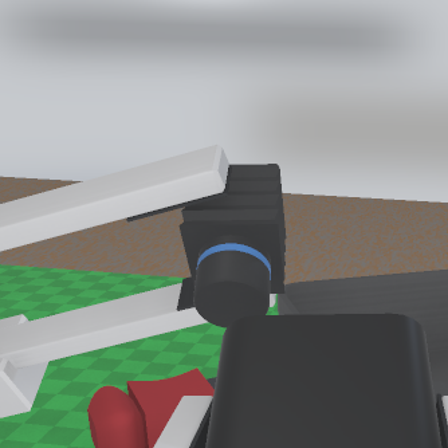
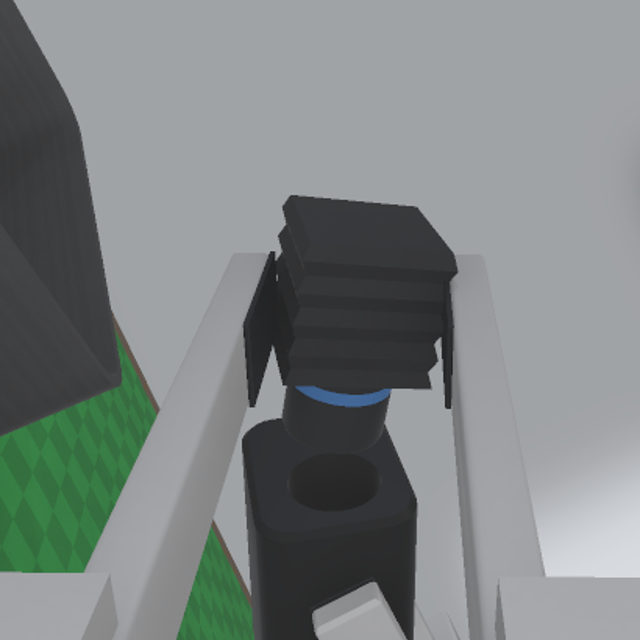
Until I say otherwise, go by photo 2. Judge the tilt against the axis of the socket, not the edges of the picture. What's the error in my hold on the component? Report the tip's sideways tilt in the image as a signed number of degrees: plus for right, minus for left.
-10°

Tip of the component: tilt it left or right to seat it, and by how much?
Right by 10°

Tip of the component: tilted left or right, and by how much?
Left by 10°

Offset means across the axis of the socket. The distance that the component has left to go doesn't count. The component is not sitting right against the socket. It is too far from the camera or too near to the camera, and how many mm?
Too near to the camera, by 17.0 mm.

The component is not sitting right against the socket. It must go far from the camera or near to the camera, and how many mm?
Far from the camera, by 17.0 mm.

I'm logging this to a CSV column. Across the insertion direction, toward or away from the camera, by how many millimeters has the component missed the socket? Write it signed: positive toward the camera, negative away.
17.0
